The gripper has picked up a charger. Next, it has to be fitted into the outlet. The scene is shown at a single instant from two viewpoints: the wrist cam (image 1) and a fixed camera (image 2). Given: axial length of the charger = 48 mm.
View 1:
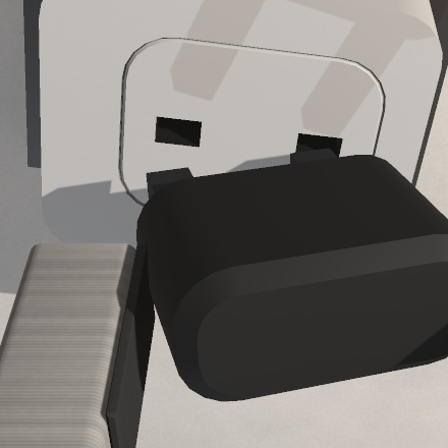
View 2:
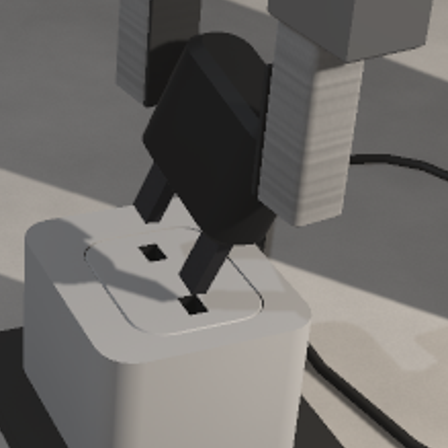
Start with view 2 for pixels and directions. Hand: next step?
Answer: Swing the charger's back end 19° left and 7° away from the camera, pivoting on its tip. Twist it 8° clockwise, as seen from its back end. Shift the charger 1.5 mm right. Then slide it straight in.
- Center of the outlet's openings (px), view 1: [248, 140]
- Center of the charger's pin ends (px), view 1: [239, 171]
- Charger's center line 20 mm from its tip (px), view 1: [275, 225]
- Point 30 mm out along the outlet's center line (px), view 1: [242, 262]
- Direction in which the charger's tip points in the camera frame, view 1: [-0.28, -0.43, 0.86]
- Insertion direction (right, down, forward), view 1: [0.00, -0.62, 0.78]
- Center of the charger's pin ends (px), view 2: [167, 249]
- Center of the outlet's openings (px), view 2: [172, 278]
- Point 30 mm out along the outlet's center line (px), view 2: [181, 160]
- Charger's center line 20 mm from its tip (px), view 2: [203, 183]
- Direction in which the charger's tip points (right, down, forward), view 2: [-0.38, 0.70, 0.61]
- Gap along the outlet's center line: 7.2 mm
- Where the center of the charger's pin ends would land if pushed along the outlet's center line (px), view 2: [165, 276]
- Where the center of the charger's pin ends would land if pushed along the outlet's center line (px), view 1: [241, 145]
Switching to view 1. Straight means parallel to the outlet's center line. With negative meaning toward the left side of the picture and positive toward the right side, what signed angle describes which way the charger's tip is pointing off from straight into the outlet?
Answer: -15°
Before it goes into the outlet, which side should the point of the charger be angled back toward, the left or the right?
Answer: It should be angled back toward the right.
